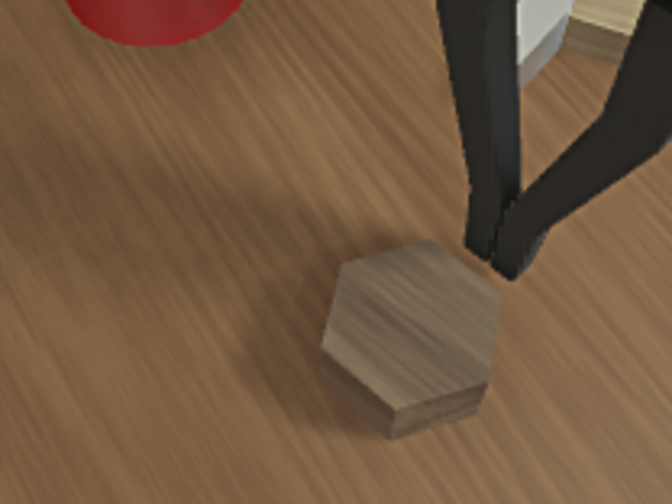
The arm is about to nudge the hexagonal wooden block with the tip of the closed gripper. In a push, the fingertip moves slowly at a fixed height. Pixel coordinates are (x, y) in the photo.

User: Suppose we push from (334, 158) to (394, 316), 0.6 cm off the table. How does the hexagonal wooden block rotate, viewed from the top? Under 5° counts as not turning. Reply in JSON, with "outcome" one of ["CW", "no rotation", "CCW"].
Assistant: {"outcome": "no rotation"}

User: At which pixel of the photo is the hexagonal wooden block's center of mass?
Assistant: (410, 340)

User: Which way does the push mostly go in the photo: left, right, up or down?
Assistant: down
